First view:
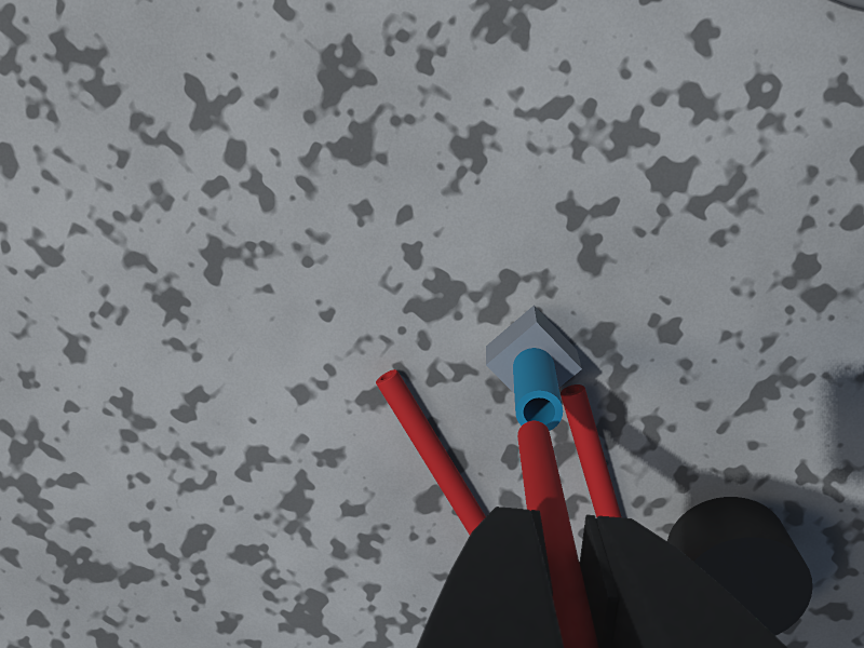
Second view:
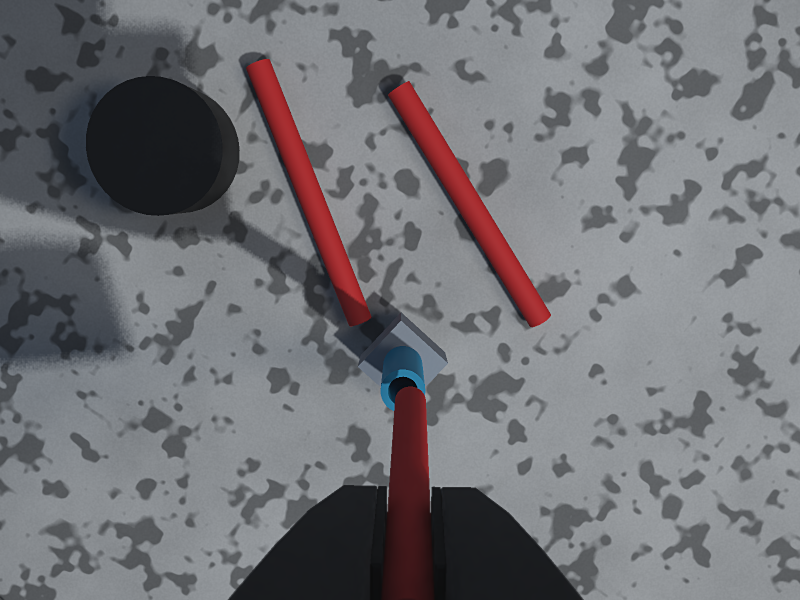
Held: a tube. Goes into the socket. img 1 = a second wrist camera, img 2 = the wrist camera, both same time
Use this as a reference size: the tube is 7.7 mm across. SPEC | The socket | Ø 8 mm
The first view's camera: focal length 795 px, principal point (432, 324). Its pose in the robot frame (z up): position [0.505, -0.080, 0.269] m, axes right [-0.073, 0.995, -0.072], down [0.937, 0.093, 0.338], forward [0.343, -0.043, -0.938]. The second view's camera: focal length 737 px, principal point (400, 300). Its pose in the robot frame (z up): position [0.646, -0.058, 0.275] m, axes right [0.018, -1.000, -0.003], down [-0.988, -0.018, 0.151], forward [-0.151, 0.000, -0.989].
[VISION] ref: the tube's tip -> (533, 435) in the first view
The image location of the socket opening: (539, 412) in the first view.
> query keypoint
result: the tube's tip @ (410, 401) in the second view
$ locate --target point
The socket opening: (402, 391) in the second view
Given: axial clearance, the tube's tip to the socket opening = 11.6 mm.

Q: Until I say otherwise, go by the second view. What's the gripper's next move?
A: Swing the tube's back end 5° closer to the camera, pivoting on its tip. Shift the tube 1.9 mm left and 0.7 mm farther from the camera. Then push it straight in.
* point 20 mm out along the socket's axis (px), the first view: (543, 450)
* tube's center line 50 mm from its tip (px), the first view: (553, 547)
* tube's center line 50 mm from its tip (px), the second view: (409, 500)
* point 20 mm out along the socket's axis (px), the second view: (403, 414)
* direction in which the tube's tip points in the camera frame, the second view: [0.02, -0.23, 0.97]
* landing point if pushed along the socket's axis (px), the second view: (409, 388)
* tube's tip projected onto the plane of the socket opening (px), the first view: (531, 414)
